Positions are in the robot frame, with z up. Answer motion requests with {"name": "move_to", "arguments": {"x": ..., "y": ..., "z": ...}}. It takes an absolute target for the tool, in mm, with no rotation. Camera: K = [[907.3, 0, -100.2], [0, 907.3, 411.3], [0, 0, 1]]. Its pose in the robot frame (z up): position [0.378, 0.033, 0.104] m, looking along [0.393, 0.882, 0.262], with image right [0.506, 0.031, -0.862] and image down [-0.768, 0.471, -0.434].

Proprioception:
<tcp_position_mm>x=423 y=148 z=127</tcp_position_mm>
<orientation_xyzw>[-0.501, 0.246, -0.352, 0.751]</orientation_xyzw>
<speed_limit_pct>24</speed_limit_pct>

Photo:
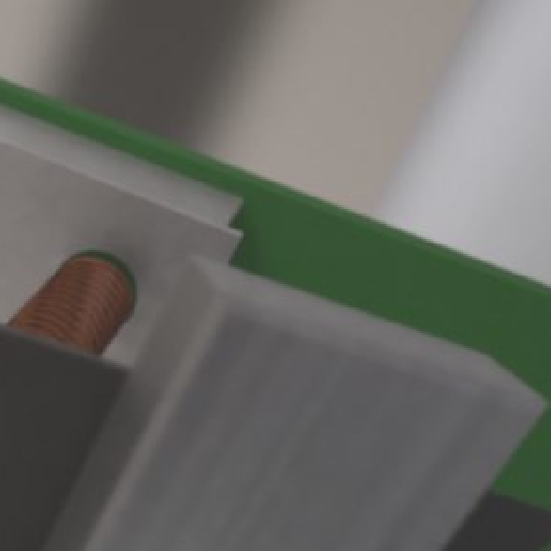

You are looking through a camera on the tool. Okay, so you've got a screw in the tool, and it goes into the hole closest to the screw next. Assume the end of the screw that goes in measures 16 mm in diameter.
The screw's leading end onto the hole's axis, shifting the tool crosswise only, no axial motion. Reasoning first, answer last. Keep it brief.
Now at x=423 y=148 z=127
Move by x=-1 y=1 z=1
x: 423 - 1 = 422
y: 148 + 1 = 149
z: 127 + 1 = 128
Answer: {"name": "move_to", "arguments": {"x": 422, "y": 149, "z": 128}}

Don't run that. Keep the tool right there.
{"name": "move_to", "arguments": {"x": 423, "y": 148, "z": 127}}
